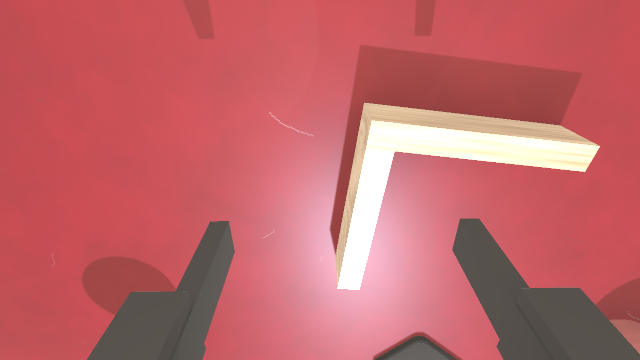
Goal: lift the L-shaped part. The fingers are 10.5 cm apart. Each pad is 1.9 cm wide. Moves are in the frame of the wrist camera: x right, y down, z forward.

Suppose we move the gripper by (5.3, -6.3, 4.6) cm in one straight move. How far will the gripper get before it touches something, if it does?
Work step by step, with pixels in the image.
Path of the gripper's tip: (343, 235) to (423, 119)
Height above the table: 8.6 cm to 1.5 cm
After 6.9 cm, a finger hits the L-shaped part at (508, 158).
Answer: About 6.9 cm

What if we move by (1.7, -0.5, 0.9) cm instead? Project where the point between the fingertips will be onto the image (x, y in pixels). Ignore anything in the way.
(376, 222)

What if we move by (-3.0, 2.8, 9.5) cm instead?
(295, 250)

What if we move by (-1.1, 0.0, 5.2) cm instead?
(320, 221)

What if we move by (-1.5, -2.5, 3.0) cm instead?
(313, 182)
